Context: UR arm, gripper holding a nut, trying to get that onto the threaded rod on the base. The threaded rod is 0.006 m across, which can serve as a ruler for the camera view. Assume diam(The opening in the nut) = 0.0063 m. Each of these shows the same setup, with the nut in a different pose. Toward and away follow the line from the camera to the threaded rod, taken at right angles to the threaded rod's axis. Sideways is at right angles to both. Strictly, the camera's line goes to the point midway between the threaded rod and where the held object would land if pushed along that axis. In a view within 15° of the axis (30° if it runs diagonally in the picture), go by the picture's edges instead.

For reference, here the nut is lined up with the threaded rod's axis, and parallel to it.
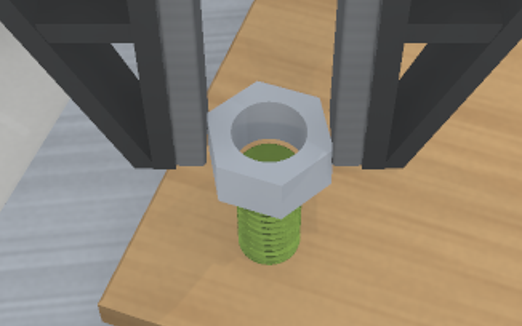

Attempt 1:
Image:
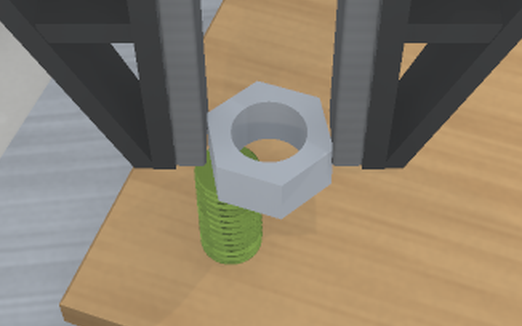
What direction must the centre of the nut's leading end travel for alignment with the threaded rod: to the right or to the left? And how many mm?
4 mm left
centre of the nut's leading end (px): [269, 167]

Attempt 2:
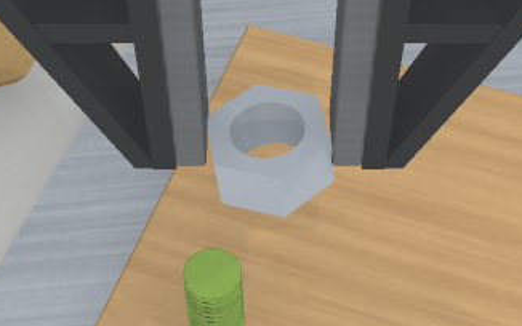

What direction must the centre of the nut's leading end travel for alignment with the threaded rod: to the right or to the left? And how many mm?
6 mm left
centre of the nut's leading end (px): [272, 170]

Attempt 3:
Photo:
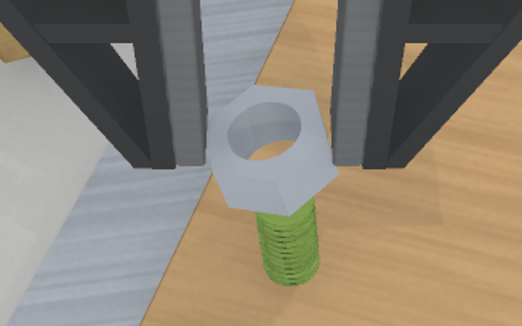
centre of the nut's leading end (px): [278, 168]

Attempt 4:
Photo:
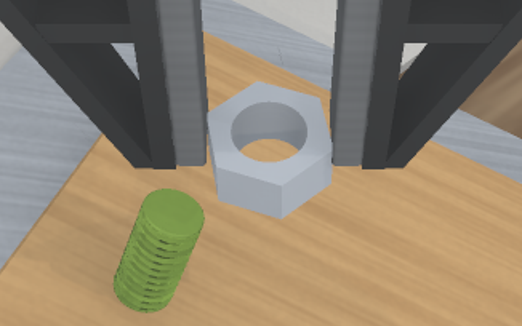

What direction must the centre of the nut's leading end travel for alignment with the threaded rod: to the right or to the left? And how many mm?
6 mm left
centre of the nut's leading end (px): [269, 167]

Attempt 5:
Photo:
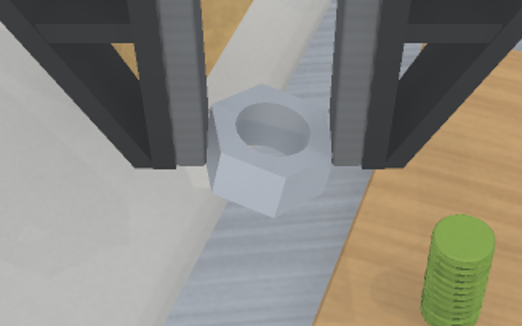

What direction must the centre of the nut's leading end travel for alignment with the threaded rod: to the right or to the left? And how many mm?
18 mm right
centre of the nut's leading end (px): [261, 171]

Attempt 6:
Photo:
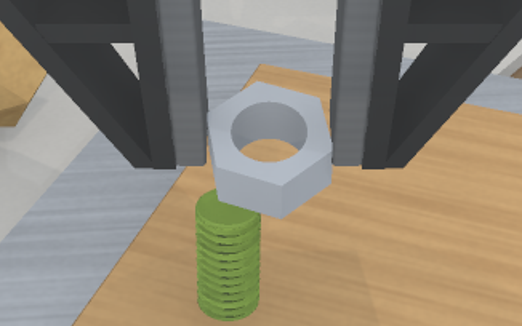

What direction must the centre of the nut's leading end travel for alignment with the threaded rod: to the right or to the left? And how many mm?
4 mm left
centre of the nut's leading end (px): [269, 167]

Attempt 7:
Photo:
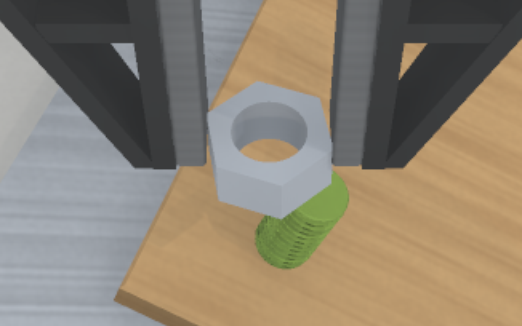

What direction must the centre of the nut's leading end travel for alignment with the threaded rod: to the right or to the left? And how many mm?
5 mm right
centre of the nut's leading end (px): [269, 167]
